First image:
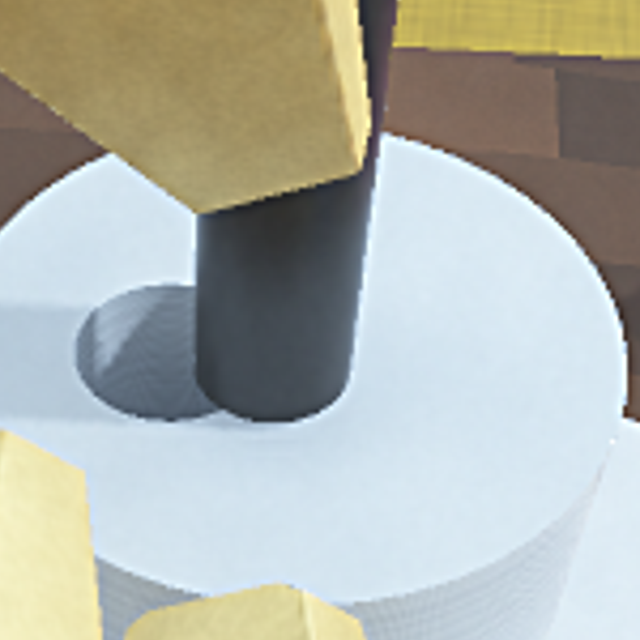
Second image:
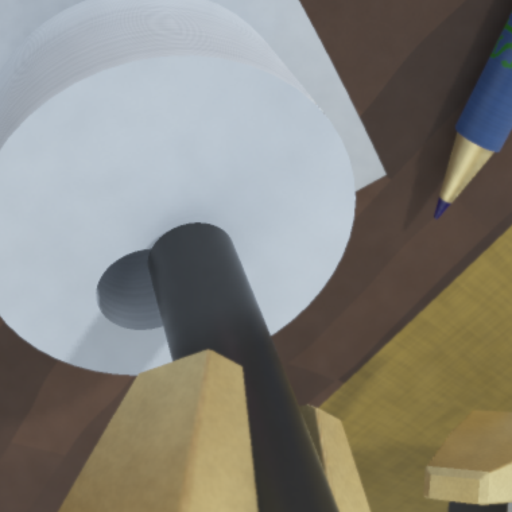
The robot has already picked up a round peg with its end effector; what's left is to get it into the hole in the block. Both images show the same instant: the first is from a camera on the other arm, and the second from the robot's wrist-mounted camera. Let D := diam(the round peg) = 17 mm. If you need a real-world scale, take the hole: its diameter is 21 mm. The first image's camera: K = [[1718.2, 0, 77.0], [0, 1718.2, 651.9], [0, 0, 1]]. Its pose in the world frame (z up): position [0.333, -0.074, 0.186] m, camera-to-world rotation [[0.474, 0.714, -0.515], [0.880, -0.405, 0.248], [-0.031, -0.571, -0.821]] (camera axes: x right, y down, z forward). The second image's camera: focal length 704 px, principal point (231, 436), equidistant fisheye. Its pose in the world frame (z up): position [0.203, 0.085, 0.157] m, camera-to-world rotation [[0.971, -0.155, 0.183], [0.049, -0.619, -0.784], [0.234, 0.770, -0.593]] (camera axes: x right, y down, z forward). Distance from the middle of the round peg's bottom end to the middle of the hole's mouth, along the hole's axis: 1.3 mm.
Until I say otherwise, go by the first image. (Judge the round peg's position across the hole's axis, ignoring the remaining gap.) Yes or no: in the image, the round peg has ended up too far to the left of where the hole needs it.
No
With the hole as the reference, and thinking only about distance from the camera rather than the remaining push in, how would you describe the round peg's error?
Closer to the camera than the target
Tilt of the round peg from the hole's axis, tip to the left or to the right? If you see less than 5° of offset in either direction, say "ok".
ok
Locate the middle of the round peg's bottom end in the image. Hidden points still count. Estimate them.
(271, 364)
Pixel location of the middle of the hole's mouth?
(169, 350)
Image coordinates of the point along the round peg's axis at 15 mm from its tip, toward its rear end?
(279, 260)
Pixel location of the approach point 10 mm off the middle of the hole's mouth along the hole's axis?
(170, 282)
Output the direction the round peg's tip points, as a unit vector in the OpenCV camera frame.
[0.04, 0.56, 0.83]
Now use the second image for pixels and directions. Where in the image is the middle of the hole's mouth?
(148, 291)
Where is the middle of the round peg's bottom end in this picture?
(191, 258)
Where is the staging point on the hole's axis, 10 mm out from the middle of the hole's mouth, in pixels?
(156, 324)
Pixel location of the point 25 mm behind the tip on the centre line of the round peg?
(221, 349)
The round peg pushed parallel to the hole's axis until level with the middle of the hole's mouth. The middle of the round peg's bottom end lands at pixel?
(190, 254)
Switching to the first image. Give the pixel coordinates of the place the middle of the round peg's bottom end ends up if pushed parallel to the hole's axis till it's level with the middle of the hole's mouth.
(271, 372)
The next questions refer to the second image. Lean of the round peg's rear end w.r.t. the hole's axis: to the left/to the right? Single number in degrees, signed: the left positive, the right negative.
0
